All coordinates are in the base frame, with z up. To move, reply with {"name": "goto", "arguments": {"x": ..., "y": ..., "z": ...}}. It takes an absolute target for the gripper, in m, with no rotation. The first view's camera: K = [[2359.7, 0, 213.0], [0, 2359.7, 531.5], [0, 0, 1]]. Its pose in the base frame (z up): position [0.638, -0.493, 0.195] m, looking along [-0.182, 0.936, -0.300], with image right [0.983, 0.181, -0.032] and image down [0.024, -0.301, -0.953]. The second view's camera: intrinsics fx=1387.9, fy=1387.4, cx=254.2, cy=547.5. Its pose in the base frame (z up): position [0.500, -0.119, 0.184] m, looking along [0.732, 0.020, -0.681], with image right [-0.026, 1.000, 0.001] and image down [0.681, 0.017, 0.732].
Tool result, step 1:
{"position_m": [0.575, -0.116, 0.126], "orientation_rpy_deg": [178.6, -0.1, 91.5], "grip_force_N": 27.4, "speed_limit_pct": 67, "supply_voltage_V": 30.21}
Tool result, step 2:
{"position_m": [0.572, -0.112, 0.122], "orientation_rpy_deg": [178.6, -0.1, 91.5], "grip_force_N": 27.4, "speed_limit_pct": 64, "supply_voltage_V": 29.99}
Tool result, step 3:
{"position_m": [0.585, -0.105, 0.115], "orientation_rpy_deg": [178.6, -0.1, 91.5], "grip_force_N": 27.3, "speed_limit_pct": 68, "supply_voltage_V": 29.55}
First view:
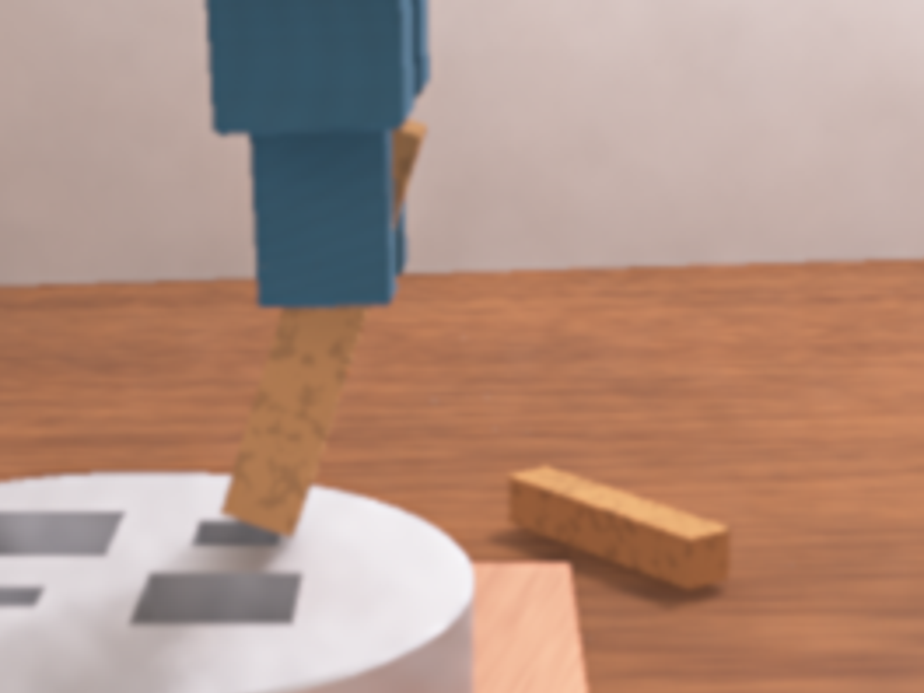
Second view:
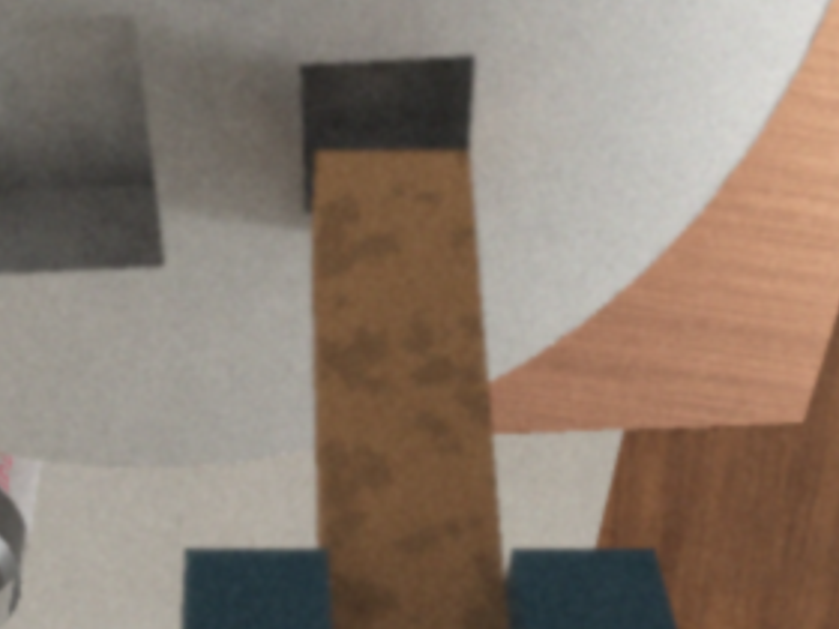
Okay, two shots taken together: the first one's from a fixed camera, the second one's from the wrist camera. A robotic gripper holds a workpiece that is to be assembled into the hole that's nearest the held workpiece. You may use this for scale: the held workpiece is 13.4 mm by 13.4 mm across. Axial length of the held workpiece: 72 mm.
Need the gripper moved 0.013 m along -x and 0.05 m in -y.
{"name": "goto", "arguments": {"x": 0.572, "y": -0.155, "z": 0.115}}

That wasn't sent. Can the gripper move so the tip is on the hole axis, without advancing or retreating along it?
{"name": "goto", "arguments": {"x": 0.581, "y": -0.105, "z": 0.115}}

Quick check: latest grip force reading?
27.3 N

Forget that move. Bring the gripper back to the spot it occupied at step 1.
{"name": "goto", "arguments": {"x": 0.575, "y": -0.116, "z": 0.126}}
